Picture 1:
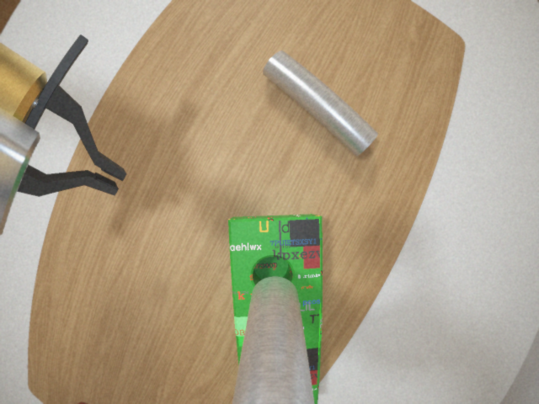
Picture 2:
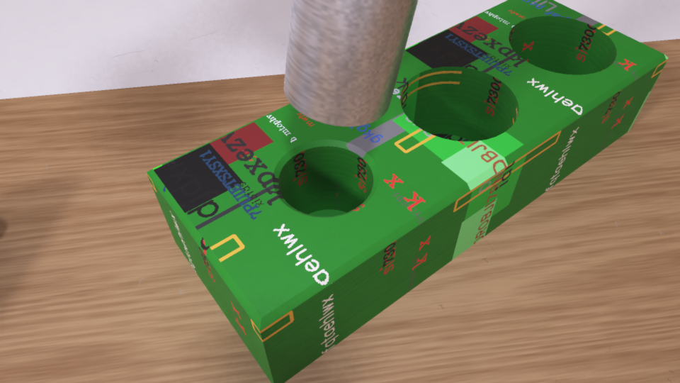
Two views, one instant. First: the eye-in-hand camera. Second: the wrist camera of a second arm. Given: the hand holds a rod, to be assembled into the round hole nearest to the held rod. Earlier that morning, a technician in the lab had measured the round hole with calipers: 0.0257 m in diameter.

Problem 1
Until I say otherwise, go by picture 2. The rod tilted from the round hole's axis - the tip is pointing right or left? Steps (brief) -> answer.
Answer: Tip at (337, 92)
20 mm back along its center line: (351, 12)
If it were straight, that would be at (336, 14)
The difference has a component of 15.8 px right
At about 4.84 px/mm, that's 15.8 / 4.84 = 3.3 mm
Its back end leans asin(3.3 / 20) = 9° that way, so its tip points left
Answer: left

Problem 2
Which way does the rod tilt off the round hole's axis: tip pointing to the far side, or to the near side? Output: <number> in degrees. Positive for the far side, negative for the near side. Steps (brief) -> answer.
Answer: Tip at (337, 92)
20 mm back along its center line: (351, 12)
If it were straight, that would be at (336, 14)
The difference has a component of 2.2 px to the far side
At about 2.56 px/mm, that's 2.2 / 2.56 = 0.9 mm
Its back end leans asin(0.9 / 20) = 3° that way, so its tip points to the near side
Answer: -3

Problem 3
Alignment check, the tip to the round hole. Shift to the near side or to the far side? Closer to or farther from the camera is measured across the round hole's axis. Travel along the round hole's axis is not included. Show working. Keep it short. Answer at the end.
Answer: Picture 2: tip at (337, 92), round hole at (325, 175)
Picture 1: tip at (274, 297), round hole at (272, 276)
Let g be the gap along the axis, d the offset away from picture 2's camera, and s the offset to the right in picture 2
s ≈ 3.6 mm
In picture 2 it looks 19.4 mm out along the axis: 0.68 g + 0.73 d - 0.01 s = 19.4
In picture 1 it looks -0.6 mm across the axis (right is positive): 0.74 d - 0.67 s = -0.6
Solving: g = 26.0 mm, d = 2.4 mm
Answer: near side

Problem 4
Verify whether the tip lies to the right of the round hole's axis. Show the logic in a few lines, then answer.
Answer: Tip at (337, 92), round hole at (325, 175)
Gap along the axis ≈ 26.0 mm
Pushed straight in, it lands at (338, 169)
Its miss has a component of 13.2 px right
Scale that way ≈ 3.71 px/mm
Offset = 13.2 / 3.71 = 3.6 mm
Answer: yes
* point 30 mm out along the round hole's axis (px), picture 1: (275, 292)
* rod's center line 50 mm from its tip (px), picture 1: (274, 359)
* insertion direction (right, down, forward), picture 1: [-0.03, 0.01, 1.00]
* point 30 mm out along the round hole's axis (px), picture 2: (321, 85)
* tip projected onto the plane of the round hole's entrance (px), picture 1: (272, 282)
